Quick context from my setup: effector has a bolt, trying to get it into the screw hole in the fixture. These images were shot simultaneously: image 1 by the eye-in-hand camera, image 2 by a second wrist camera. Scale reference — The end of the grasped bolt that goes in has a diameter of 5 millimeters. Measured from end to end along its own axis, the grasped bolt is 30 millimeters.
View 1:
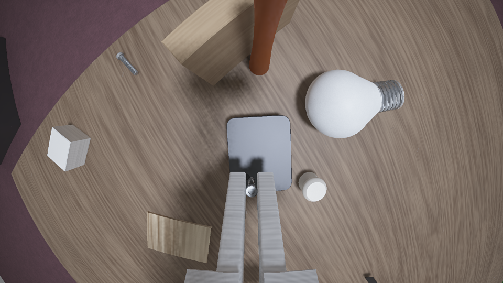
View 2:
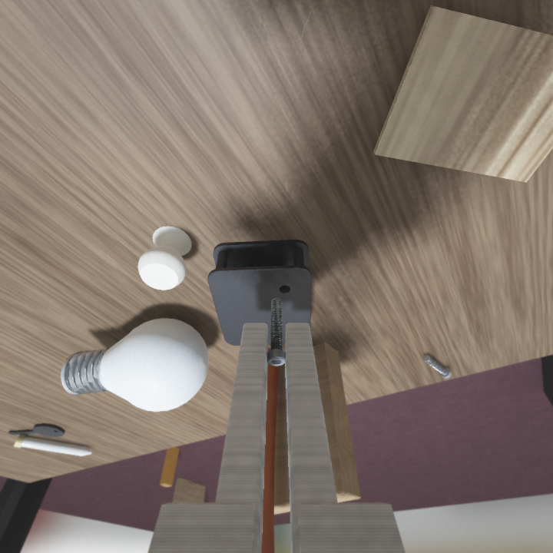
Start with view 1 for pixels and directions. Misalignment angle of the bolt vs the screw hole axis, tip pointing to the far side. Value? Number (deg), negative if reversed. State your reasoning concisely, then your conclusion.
Tip at (251, 179)
30 mm back along its center line: (251, 191)
If it were straight, that would be at (251, 194)
The difference has a component of 3.4 px to the near side
At about 1.5 px/mm, that's 3.4 / 1.5 = 2.3 mm
Its rear end leans asin(2.3 / 30) = 4° that way, so its tip points to the far side
Answer: 4
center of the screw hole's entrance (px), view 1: (246, 177)
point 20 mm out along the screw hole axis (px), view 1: (245, 185)
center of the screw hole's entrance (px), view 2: (284, 289)
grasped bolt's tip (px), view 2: (276, 301)
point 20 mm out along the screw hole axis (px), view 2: (285, 322)
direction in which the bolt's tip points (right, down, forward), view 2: [0.00, -0.75, 0.66]
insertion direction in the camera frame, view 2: [0.00, -0.70, 0.72]
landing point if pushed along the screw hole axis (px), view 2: (276, 289)
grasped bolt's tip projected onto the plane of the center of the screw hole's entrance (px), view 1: (251, 177)
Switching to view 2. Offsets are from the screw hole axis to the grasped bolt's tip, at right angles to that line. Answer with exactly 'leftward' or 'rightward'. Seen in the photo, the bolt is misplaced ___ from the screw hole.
leftward
